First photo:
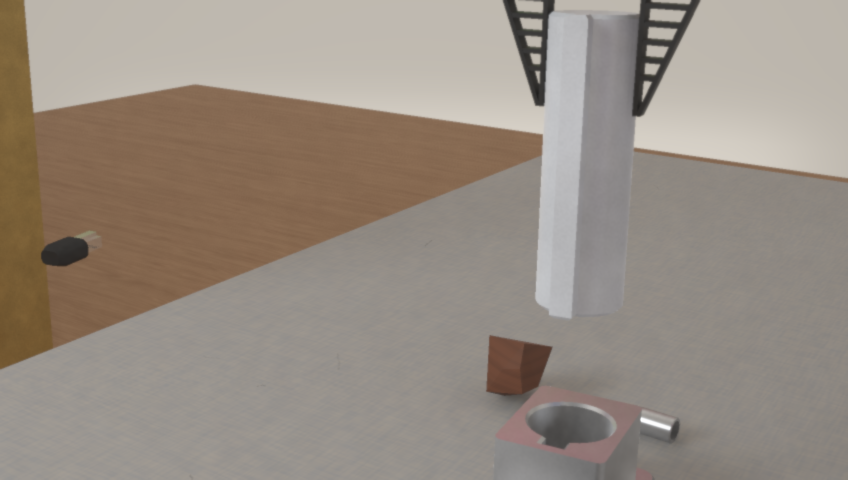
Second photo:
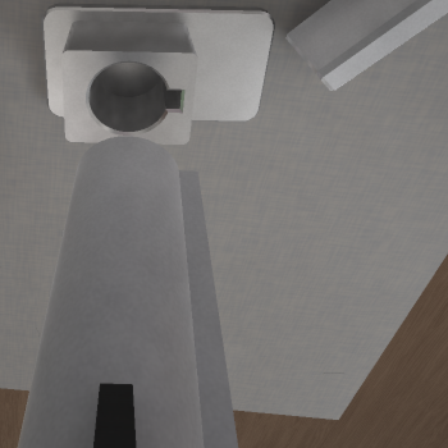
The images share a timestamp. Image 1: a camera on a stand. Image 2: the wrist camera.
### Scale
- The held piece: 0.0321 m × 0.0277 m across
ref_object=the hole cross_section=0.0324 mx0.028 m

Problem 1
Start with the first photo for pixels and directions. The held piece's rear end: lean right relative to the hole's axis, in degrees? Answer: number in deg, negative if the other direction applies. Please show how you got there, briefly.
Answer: Tip at [578, 304]
50 mm back along its center line: [587, 149]
If it were straight, that would be at [589, 150]
The difference has a component of 2.0 px left
At about 3.3 px/mm, that's 2.0 / 3.3 = 0.6 mm
Its rear end leans asin(0.6 / 50) = 1° that way, so its tip points right
Final answer: -1

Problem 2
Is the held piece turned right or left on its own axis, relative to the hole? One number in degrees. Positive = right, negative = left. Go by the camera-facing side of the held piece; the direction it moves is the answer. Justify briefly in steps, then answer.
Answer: Across its tip, its midline runs from [541, 298] to [617, 310]
Matched to the hole, that would run from [541, 298] to [617, 310]
So it's rolled about 0°
Final answer: 0

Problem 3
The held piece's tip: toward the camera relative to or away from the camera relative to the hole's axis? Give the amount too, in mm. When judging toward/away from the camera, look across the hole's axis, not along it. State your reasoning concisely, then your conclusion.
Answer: The first photo: tip at [578, 304], hole at [570, 421]
The second photo: tip at [127, 175], hole at [128, 100]
Let g be the gap along the axis, d the offset away from the first photo's camera, and s the offset to the right in the first photo
s ≈ -0.1 mm
In the first photo it looks 37.1 mm out along the axis: 0.9 g + 0.44 d = 37.1
In the second photo it looks -0.1 mm across the axis (right is positive): -0.96 d - 0.27 s = -0.1
Solving: g = 41.2 mm, d = 0.1 mm
Final answer: away, 0.1 mm

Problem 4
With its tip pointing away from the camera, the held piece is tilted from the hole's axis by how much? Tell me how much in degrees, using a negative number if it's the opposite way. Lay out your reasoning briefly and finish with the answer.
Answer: If it were straight, the held piece would be seen about 70° from end-on
It's seen about 72° from end-on
Its rear end leans 72 - 70 = 2° away from the camera, so its tip points toward the camera
Final answer: -2

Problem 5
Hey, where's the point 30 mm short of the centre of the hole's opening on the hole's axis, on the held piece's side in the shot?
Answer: [576, 337]

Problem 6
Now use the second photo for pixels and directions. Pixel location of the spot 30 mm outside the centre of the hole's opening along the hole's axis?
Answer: [128, 150]

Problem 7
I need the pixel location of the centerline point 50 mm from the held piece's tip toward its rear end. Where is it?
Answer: [116, 363]

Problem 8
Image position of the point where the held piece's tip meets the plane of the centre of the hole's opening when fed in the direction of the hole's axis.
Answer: [128, 100]

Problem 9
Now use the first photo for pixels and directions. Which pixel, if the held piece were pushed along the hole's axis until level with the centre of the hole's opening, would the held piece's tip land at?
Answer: [570, 421]

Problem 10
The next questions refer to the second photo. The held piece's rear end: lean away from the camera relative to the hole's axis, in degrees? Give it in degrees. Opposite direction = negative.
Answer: 1

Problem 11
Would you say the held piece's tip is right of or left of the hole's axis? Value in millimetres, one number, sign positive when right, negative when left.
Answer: -0.1
